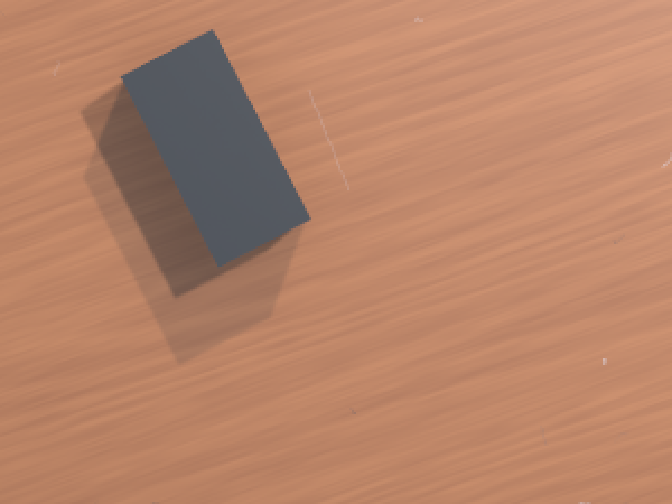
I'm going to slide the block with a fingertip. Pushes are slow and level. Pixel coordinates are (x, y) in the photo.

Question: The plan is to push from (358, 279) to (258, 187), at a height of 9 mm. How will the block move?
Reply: It slides along with almost no turn.
